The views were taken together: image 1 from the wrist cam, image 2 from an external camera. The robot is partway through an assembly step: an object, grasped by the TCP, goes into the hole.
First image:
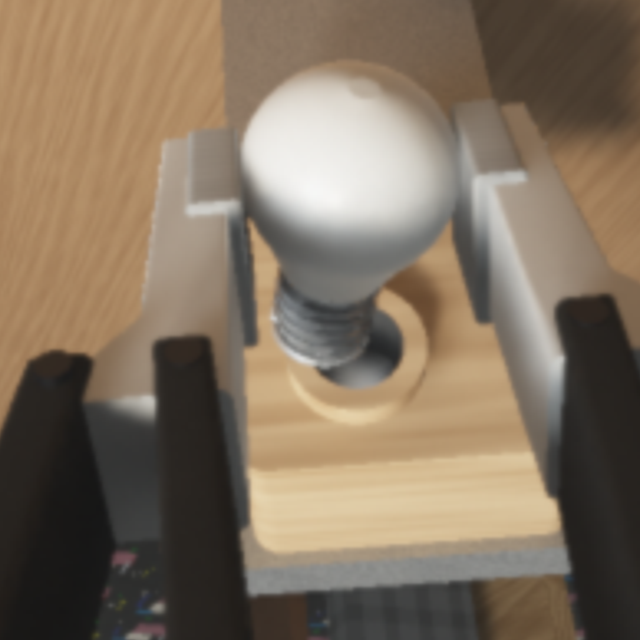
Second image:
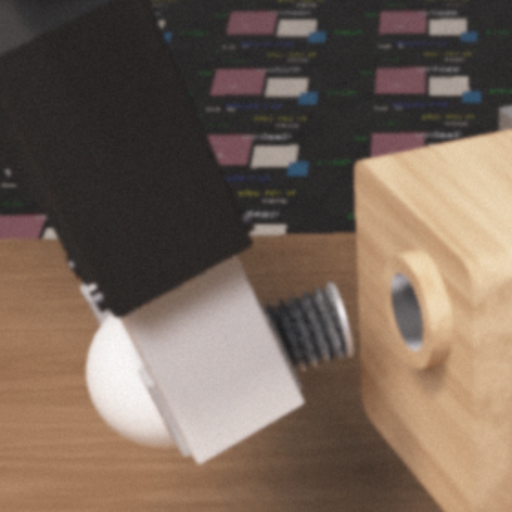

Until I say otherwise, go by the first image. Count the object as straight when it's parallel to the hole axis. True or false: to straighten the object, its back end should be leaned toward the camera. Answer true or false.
true

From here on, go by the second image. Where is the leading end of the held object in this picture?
[343, 319]

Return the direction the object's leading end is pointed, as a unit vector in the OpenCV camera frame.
[0.93, -0.25, 0.28]

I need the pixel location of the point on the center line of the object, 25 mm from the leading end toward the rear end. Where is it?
[225, 352]

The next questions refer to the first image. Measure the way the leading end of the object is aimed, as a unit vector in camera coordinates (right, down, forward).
[-0.08, 0.76, 0.65]

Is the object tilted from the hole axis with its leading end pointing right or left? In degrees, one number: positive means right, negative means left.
-9

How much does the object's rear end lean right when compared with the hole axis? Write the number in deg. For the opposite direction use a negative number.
9

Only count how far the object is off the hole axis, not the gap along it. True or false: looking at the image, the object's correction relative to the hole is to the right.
True

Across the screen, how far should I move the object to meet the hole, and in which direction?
6.0 mm to the right

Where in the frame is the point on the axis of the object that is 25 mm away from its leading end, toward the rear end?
[338, 226]

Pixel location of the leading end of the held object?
[319, 328]

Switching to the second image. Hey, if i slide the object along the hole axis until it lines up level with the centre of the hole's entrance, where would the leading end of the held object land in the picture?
[418, 300]

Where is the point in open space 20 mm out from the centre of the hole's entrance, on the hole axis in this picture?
[320, 333]

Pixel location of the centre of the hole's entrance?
[407, 311]

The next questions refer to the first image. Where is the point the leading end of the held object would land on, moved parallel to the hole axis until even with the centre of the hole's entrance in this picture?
[323, 377]

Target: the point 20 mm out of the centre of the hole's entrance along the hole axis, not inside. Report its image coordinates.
[353, 286]

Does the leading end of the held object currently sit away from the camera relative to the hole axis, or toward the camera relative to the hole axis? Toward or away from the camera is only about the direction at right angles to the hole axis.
toward

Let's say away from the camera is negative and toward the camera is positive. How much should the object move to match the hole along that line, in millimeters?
-6.1 mm

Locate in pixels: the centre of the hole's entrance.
[355, 344]
